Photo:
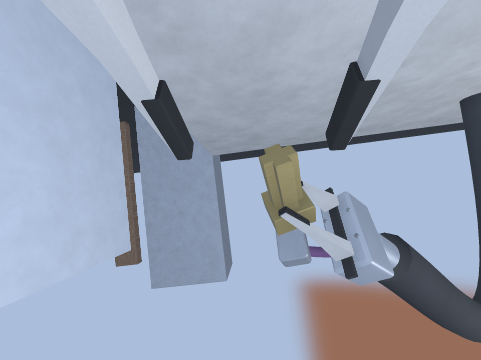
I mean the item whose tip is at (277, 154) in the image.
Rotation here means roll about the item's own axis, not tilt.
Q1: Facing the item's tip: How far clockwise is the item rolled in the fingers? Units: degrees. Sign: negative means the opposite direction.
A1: -19
